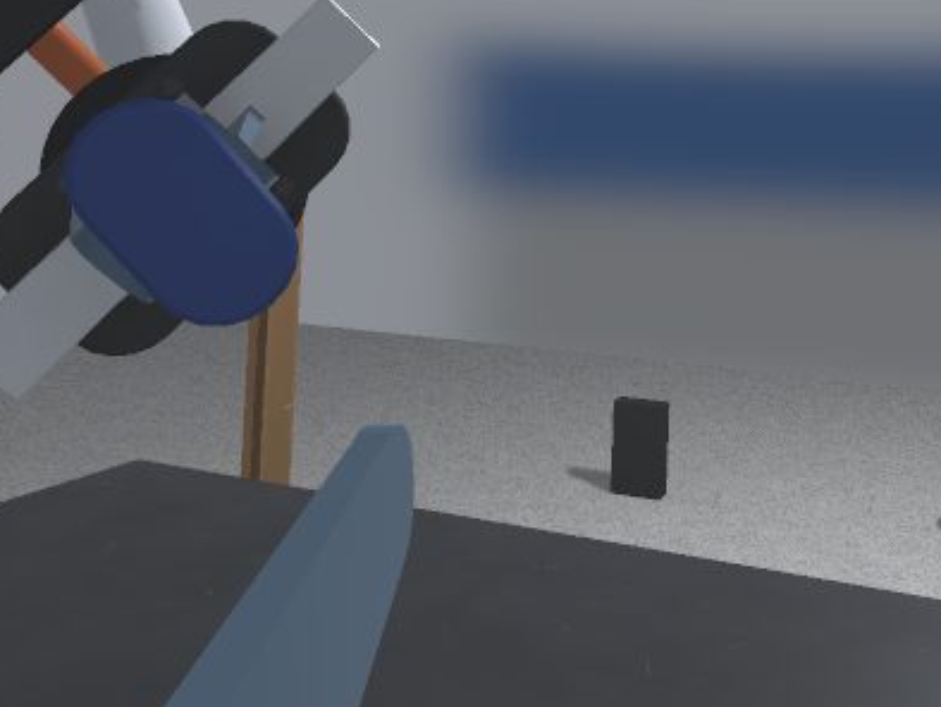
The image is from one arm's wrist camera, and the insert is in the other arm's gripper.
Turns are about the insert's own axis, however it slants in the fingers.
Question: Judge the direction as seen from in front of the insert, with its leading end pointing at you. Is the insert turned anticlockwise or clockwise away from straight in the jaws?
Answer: clockwise
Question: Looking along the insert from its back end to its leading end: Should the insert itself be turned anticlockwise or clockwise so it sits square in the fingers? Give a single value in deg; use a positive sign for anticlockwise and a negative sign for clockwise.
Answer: -7
